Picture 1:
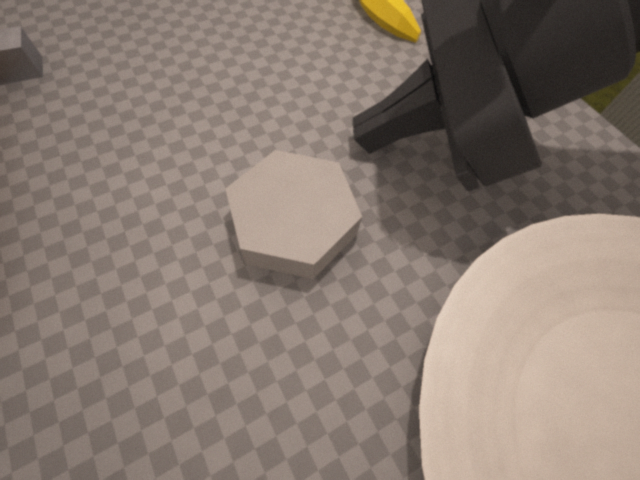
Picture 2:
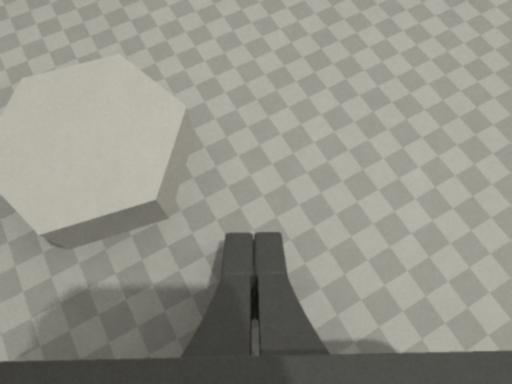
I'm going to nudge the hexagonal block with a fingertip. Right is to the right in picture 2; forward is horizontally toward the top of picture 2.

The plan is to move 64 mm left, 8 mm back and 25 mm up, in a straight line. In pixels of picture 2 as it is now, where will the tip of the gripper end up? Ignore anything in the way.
(23, 262)

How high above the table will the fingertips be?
33 mm

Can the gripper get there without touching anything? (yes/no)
yes

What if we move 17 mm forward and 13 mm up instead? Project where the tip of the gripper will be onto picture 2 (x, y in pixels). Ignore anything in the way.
(253, 195)
